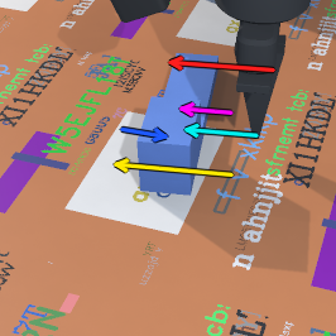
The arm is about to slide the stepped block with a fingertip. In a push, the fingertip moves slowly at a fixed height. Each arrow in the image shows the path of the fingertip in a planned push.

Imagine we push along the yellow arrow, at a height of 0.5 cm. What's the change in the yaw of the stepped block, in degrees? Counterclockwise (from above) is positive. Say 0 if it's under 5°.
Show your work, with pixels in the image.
The push goes from (231, 174) to (116, 164).
In the image, it goes mostly left.
The center of mass is at (177, 126). Projected to the push's height, it's at (178, 138).
The push's line passes below the center of mass.
Pushing left, below the center of mass, turns it clockwise.
Answer: -42
